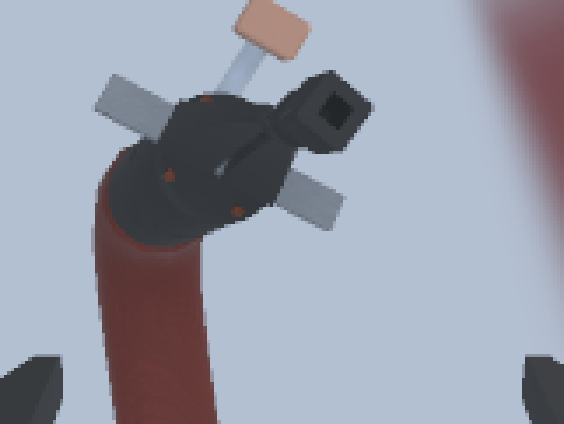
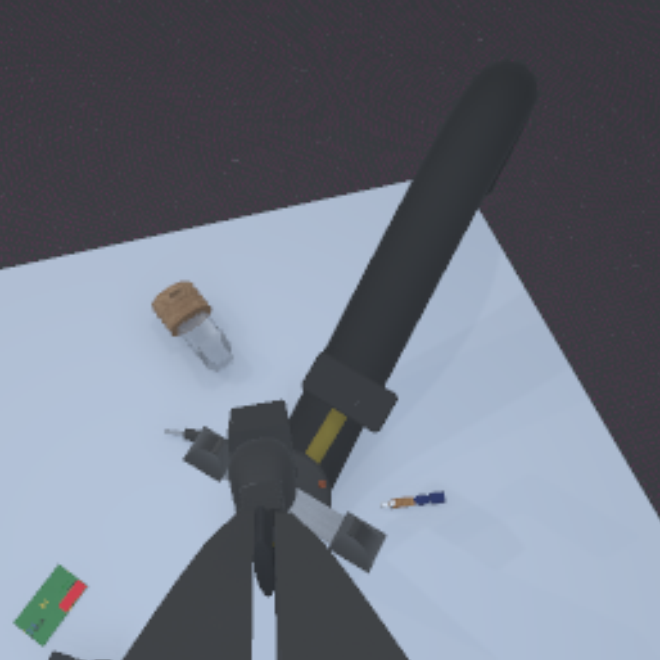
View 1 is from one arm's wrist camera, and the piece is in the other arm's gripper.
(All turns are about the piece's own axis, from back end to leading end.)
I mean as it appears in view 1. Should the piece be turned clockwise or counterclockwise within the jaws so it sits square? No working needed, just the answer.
Counterclockwise

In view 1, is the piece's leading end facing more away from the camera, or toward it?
Toward

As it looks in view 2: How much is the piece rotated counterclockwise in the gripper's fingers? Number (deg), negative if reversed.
11
